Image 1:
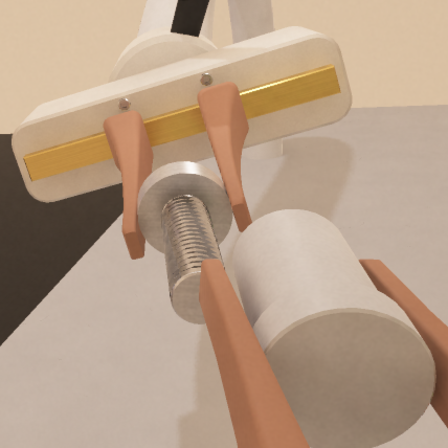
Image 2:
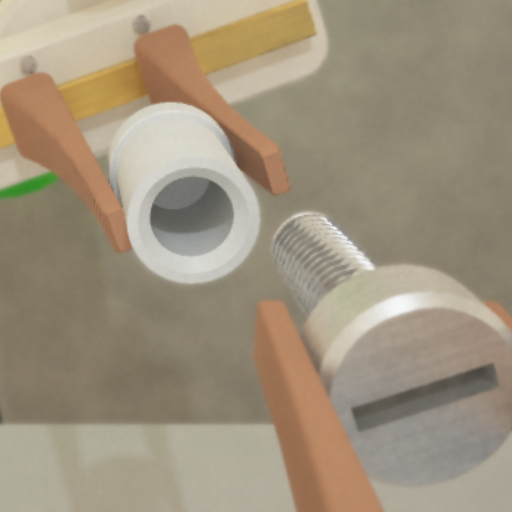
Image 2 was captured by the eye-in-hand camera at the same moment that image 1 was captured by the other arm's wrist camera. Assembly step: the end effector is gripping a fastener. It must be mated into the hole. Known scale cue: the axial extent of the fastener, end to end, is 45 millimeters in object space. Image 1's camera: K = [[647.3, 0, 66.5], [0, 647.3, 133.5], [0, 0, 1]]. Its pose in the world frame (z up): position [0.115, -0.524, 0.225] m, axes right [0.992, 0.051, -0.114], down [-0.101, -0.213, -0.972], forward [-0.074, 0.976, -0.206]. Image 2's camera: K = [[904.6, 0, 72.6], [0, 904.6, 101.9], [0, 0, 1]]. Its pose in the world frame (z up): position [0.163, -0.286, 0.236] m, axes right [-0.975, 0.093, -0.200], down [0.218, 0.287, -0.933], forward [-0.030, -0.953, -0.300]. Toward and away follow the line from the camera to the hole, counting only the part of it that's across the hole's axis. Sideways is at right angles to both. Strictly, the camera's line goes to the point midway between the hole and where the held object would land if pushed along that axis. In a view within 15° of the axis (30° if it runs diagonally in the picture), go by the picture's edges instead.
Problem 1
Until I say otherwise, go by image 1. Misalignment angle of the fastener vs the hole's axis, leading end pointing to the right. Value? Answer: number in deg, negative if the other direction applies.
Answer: 1

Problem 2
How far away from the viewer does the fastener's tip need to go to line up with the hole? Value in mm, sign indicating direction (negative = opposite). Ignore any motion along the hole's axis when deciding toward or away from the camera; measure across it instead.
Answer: -4
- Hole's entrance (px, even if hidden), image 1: (289, 259)
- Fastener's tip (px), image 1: (201, 299)
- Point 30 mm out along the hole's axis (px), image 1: (260, 193)
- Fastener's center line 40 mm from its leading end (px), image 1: (183, 209)
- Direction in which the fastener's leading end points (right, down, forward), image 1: [-0.09, 0.32, -0.94]
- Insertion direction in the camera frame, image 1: [-0.10, 0.32, -0.94]
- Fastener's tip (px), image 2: (306, 246)
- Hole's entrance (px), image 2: (193, 221)
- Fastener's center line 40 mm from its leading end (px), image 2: (407, 374)
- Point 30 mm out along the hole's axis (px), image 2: (228, 303)
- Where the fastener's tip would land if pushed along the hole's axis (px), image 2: (306, 245)
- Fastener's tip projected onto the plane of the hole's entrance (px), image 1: (201, 300)
